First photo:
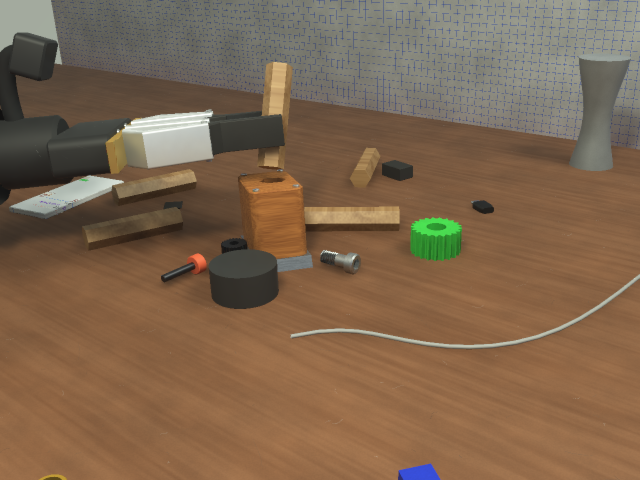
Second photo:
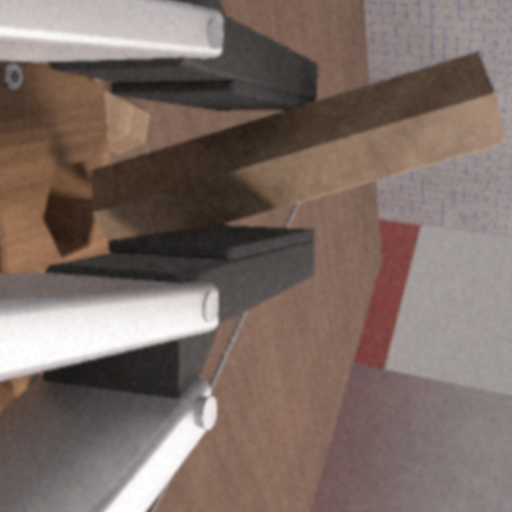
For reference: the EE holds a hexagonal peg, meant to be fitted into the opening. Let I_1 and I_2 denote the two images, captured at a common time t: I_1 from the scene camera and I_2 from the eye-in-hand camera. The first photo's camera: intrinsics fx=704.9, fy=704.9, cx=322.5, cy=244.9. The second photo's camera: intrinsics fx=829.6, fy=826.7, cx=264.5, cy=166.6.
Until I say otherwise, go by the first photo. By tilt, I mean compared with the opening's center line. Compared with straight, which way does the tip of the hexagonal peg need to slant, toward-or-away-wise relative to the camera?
Away from the camera

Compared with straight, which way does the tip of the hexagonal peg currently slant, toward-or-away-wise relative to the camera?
Toward the camera

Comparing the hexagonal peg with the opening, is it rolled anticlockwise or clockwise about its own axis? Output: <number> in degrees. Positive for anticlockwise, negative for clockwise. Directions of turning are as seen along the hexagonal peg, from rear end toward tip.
-9

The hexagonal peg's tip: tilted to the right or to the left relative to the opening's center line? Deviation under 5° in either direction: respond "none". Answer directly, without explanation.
left

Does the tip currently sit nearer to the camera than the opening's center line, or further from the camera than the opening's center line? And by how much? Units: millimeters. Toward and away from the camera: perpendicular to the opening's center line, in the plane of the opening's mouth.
0 mm

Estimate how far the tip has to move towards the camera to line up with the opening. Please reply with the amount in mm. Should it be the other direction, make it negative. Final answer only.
0
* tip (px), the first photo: (270, 167)
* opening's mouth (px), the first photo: (272, 180)
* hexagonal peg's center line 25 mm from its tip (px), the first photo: (273, 136)
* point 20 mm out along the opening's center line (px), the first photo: (270, 154)
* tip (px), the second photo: (111, 211)
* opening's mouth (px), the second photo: (73, 208)
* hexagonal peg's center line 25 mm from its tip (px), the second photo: (222, 178)
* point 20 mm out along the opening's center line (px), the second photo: (156, 210)
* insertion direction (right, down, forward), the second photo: [-0.94, -0.01, 0.34]
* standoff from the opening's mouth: 10 mm
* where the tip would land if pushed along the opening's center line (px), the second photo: (70, 210)
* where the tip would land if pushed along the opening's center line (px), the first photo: (271, 180)

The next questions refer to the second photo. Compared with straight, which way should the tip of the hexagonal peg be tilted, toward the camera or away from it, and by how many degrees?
Away from the camera, 9°

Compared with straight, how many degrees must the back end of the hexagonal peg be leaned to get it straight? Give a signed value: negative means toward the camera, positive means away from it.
-9°
